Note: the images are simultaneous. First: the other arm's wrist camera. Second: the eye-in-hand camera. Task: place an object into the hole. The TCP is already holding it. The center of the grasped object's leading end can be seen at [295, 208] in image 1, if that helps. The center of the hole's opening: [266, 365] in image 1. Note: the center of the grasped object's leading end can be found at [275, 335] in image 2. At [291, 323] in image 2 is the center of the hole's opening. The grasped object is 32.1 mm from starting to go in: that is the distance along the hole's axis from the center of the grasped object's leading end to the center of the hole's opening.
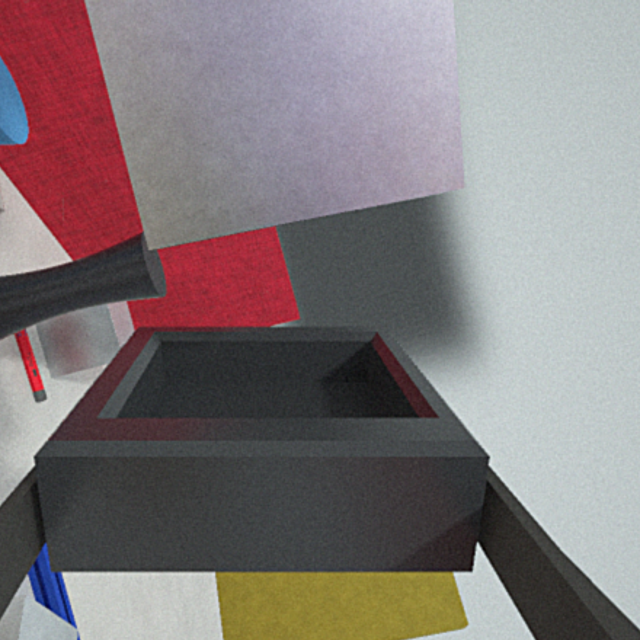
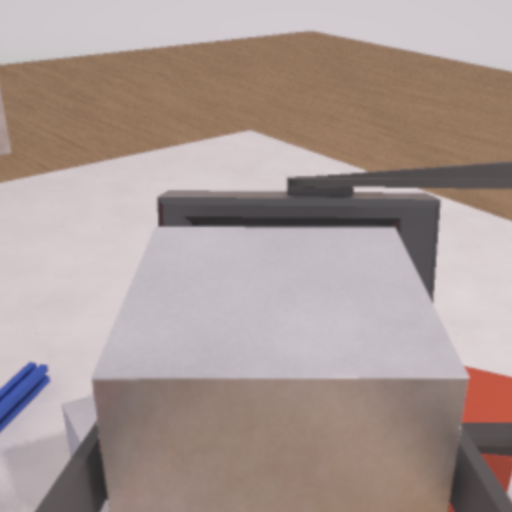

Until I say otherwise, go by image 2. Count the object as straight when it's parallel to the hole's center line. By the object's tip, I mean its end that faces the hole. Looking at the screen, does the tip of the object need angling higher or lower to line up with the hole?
Lower
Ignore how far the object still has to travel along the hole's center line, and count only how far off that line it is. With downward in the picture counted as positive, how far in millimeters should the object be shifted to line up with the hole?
+5.8 mm
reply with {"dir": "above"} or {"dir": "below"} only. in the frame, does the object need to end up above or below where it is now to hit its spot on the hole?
{"dir": "below"}
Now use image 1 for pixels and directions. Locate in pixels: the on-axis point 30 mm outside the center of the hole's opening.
[267, 220]
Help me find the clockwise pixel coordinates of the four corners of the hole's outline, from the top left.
[161, 333], [370, 333], [424, 413], [111, 413]
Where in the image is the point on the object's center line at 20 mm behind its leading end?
[277, 100]
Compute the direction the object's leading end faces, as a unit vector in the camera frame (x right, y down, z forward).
[0.19, 0.91, 0.36]
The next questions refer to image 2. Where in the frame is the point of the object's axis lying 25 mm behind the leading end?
[276, 390]
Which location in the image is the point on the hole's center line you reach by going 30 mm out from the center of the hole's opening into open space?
[293, 355]
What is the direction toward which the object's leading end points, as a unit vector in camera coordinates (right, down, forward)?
[-0.04, -0.49, 0.87]
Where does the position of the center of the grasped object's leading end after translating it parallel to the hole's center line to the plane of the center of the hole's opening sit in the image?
[276, 303]
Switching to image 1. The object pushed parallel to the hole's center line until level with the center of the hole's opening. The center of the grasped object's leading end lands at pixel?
[292, 359]
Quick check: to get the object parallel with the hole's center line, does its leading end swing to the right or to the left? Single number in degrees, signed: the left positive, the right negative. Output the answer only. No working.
11
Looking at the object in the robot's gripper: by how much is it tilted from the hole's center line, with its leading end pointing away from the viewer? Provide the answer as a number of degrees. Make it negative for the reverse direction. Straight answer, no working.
2
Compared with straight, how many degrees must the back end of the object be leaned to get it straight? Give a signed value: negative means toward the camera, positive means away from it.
+2°
